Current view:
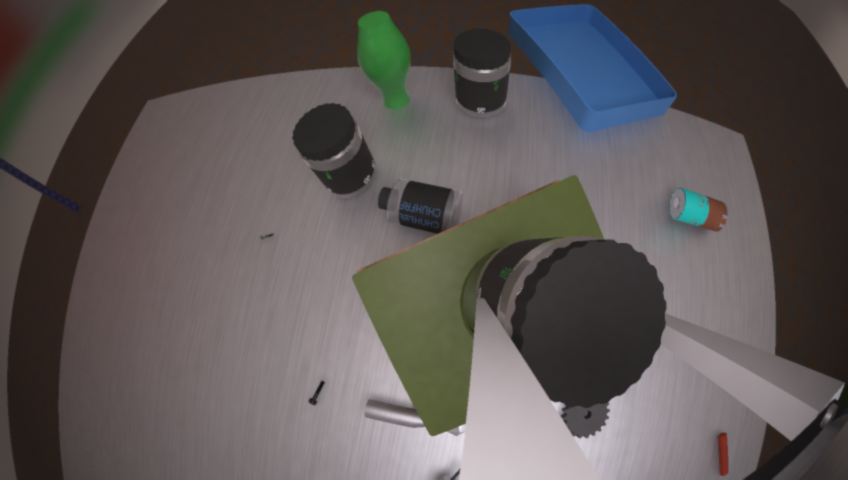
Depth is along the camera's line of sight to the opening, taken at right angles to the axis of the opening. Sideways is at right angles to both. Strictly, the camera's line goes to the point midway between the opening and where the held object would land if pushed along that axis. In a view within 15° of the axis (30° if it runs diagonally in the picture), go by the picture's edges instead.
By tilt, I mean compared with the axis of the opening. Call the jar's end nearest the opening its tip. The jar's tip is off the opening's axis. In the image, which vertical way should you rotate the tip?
Down
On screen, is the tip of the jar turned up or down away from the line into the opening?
up
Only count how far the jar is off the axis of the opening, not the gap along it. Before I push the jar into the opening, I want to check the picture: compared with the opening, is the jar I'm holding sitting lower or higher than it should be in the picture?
higher
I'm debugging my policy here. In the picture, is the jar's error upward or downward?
Upward
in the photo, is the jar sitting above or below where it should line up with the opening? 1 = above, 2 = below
1
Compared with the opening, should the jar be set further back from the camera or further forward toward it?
Further back
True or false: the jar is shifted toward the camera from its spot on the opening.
True
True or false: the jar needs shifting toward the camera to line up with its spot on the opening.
False
